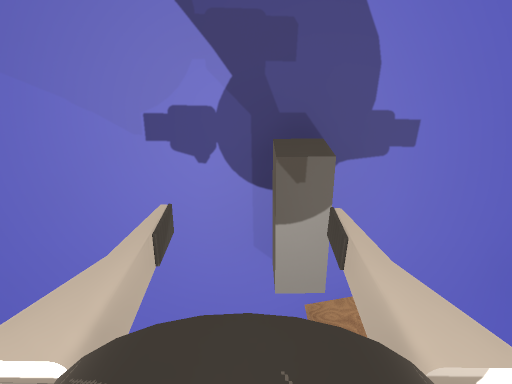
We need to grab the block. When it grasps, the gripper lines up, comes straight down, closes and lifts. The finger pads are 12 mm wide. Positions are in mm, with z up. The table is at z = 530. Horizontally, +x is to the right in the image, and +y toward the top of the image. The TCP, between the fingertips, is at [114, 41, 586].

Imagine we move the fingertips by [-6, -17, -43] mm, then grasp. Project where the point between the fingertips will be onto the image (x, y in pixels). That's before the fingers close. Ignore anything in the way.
[241, 210]

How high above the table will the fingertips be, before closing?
13 mm

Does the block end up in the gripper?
No.

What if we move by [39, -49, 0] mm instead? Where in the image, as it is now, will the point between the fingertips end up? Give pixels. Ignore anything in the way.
[341, 319]

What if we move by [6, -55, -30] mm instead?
[263, 286]

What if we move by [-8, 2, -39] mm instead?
[234, 176]
